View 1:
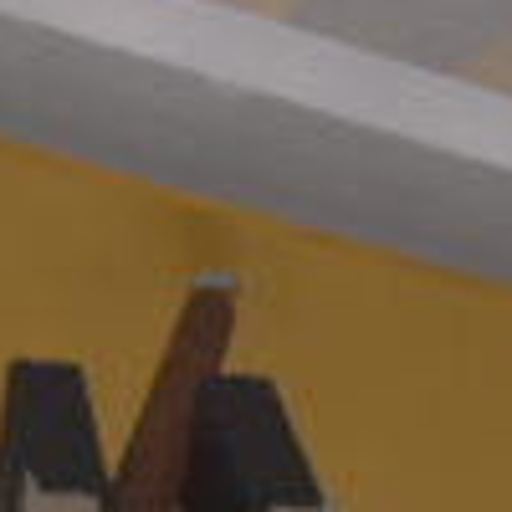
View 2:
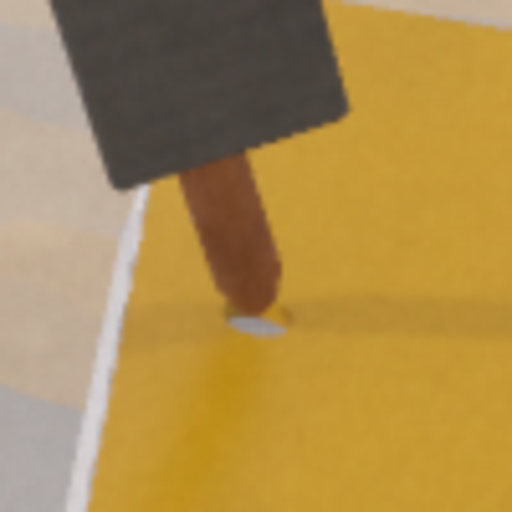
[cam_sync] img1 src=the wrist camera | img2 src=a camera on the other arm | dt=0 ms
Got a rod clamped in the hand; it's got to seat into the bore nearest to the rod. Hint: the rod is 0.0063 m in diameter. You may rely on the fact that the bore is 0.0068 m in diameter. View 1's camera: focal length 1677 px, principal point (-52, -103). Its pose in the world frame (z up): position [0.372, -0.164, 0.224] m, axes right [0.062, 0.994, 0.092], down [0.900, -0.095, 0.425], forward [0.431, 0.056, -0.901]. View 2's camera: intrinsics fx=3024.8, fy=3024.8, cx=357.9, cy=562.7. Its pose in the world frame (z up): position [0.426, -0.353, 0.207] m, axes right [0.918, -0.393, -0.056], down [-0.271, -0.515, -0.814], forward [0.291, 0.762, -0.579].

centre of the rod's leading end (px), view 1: (214, 302)
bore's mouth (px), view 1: (212, 290)
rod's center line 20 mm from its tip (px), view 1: (187, 376)
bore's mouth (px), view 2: (257, 315)
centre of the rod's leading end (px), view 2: (255, 295)
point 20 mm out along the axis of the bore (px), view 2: (289, 123)
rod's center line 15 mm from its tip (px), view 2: (223, 201)
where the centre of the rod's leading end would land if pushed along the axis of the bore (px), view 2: (251, 317)
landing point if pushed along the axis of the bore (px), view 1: (211, 286)
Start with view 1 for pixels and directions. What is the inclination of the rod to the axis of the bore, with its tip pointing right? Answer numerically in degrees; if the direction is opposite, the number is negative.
12
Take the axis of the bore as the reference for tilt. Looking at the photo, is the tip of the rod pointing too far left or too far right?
It's pointing too far right.
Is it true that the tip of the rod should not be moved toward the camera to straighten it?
No
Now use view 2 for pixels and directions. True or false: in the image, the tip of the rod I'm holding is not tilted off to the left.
True
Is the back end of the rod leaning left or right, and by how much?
Left, 15°
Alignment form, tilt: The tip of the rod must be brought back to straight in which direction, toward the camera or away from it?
The tip must be brought back 28° toward the camera.
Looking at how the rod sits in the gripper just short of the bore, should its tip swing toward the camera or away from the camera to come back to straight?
Its tip should swing 28° toward the camera.
